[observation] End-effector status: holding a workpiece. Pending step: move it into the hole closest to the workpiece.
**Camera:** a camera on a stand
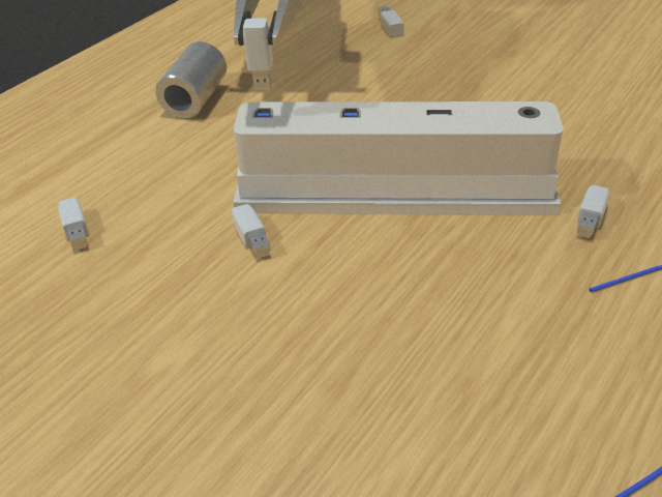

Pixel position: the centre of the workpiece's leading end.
(263, 86)

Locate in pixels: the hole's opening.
(263, 112)

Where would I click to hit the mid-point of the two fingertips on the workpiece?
(255, 41)

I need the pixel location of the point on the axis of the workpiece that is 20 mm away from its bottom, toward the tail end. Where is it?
(258, 50)

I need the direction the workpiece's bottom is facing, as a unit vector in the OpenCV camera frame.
[0.06, 0.73, 0.68]

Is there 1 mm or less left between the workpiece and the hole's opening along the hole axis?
No

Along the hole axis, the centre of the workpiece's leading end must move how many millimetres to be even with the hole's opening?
19 mm

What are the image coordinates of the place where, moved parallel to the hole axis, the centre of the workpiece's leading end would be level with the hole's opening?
(266, 118)

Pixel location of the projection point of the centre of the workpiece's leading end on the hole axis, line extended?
(259, 80)

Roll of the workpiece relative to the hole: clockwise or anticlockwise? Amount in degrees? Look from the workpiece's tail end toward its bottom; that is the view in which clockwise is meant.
Hard to tell from this view: somewhere between 8° clockwise and 23° anticlockwise. I'd look again from closer, or from another side.

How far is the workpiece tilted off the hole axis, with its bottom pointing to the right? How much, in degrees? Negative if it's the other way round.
1

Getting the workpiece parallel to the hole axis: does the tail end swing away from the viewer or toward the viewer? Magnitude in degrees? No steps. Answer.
Away, 1°

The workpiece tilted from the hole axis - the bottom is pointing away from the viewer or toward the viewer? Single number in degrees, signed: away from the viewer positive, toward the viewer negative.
1

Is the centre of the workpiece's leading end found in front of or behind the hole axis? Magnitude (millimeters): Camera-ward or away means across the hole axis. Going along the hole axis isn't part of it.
In front, 6 mm

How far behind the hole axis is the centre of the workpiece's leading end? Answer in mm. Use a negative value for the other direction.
-6
